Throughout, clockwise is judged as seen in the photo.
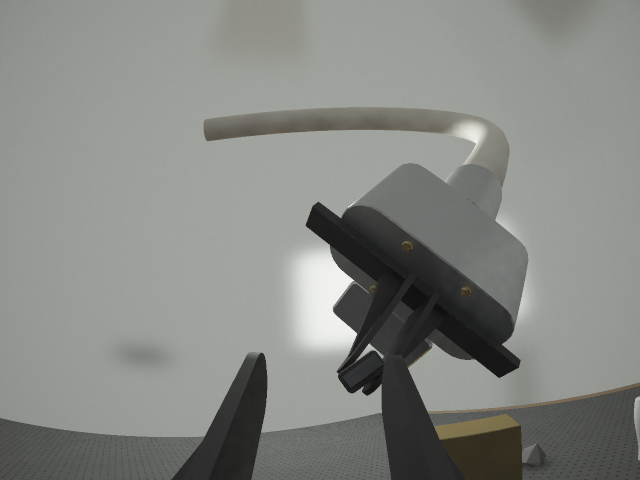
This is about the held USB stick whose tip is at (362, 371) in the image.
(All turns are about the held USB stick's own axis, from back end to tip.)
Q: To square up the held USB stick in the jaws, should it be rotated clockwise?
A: no
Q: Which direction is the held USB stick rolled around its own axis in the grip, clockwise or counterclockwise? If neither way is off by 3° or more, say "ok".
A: clockwise
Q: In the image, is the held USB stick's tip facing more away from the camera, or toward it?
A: toward
